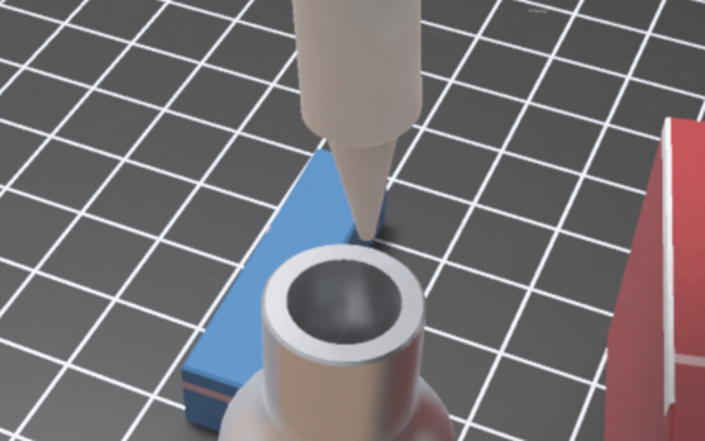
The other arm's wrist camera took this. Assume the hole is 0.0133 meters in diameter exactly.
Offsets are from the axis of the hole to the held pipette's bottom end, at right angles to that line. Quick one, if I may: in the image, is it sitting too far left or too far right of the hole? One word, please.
right
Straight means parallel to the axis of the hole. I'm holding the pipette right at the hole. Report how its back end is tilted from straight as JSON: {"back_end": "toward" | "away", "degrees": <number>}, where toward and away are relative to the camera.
{"back_end": "away", "degrees": 3}
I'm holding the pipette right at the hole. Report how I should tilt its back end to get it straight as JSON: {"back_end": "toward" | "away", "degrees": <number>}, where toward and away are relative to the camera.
{"back_end": "toward", "degrees": 3}
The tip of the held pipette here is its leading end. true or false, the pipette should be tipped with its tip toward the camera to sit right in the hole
false
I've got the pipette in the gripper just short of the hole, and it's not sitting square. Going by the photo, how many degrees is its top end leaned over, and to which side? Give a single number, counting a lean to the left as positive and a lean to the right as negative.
5°
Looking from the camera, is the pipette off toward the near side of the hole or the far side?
Near side
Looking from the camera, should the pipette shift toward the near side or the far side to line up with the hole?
Far side
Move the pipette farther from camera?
Yes
